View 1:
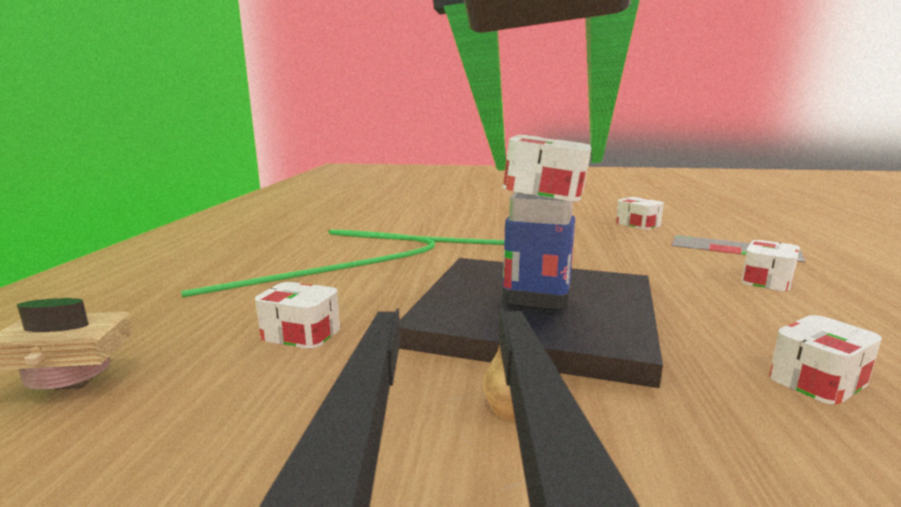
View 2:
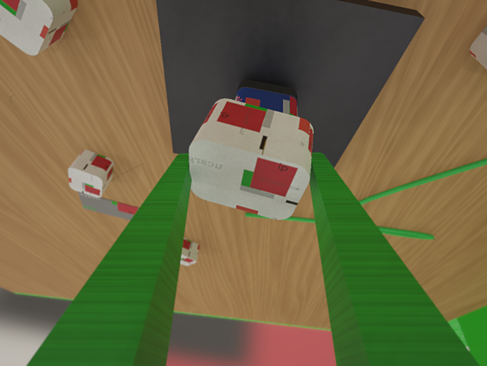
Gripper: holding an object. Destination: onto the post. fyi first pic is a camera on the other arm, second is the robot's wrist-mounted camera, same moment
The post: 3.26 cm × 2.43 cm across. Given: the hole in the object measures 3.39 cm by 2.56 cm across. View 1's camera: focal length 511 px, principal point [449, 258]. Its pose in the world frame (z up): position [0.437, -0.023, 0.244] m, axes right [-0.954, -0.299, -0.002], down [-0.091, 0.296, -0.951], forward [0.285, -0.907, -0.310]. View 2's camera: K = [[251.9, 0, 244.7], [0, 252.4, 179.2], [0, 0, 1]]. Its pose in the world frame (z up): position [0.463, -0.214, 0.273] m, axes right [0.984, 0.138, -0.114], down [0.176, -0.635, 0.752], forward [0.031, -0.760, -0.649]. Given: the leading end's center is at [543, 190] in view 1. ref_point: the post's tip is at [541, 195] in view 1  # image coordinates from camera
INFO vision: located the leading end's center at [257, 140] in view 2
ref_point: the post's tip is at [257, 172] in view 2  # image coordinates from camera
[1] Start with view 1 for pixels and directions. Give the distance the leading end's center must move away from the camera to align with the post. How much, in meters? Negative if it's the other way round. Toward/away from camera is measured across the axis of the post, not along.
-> 0.0277

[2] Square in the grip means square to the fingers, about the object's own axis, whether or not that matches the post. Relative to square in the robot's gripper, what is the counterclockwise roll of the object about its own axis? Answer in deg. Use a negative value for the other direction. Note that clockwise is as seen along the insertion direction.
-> -10

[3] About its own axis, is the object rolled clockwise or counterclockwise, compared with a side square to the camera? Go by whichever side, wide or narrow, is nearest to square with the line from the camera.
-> clockwise

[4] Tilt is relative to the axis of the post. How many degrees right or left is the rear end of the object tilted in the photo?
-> 6° right.

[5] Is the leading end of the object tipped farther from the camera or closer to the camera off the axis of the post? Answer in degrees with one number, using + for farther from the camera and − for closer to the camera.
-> 1
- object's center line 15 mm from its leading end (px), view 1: [548, 160]
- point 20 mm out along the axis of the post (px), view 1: [543, 159]
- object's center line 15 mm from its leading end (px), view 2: [249, 166]
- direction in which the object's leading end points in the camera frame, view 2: [0.22, -0.72, 0.66]
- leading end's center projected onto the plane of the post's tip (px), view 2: [259, 127]
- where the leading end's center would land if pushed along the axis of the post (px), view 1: [542, 206]

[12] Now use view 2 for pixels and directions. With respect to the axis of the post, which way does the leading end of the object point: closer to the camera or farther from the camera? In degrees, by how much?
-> 1° farther
